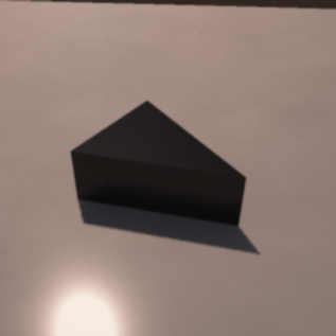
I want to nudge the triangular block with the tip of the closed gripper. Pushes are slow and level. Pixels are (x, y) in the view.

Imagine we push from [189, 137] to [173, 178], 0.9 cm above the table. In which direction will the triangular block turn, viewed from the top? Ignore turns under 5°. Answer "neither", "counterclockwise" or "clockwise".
clockwise

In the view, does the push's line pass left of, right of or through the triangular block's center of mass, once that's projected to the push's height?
Right of it

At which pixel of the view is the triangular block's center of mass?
[152, 165]

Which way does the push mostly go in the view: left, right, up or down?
down
